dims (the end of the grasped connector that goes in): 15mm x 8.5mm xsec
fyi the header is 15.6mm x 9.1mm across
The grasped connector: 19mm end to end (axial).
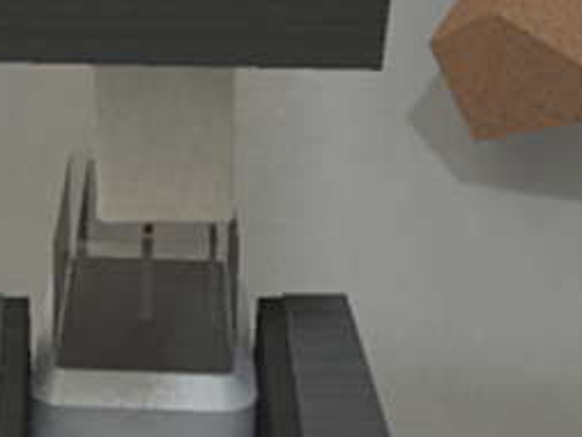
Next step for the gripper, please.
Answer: Swing the grasped connector's back end 2° to the right, pivoting on its leading end. Shift the grasped connector 1.2 mm to the left and 4.8 mm further from the camera. Then guide it straight in.
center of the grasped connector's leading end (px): [166, 183]
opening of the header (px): [148, 198]
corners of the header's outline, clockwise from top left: [88, 156], [212, 160], [217, 246], [75, 241]
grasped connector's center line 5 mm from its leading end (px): [166, 110]
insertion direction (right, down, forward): [-0.01, 0.95, 0.32]
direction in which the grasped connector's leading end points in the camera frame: [0.02, 0.96, 0.29]
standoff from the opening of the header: 3.0 mm
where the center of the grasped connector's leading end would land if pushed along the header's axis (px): [165, 226]
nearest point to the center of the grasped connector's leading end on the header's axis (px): [149, 157]
